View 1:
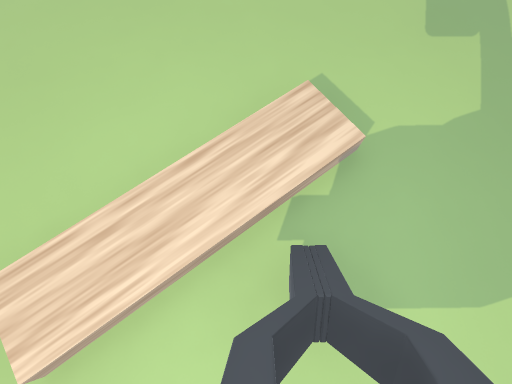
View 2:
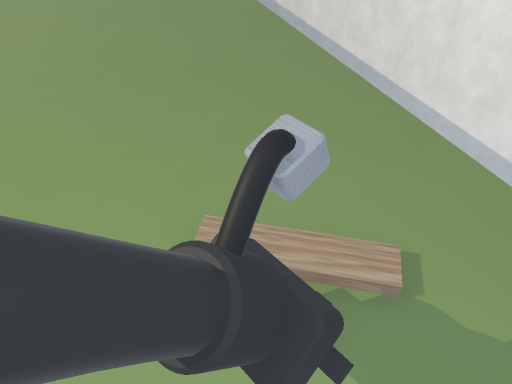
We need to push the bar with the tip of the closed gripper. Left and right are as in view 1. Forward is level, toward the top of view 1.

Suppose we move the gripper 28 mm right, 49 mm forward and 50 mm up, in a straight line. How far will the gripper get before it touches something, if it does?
All the way

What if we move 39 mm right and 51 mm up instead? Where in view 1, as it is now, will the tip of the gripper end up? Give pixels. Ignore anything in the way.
[509, 240]
